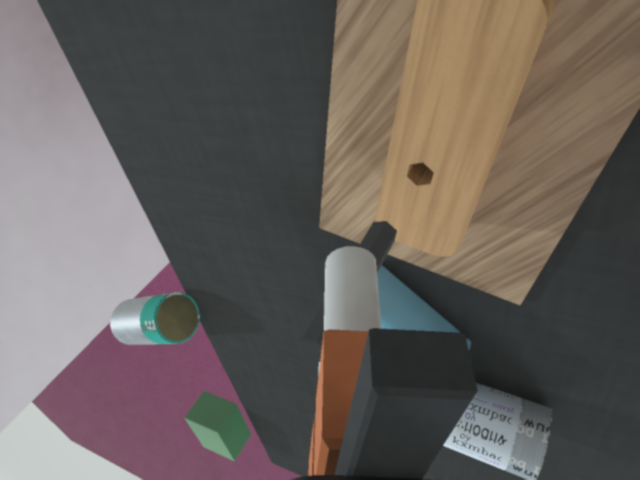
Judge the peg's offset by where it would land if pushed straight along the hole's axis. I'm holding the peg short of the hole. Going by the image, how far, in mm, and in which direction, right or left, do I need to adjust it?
0.8 mm, right
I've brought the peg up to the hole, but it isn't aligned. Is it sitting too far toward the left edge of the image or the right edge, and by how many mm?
The left edge, 0.8 mm
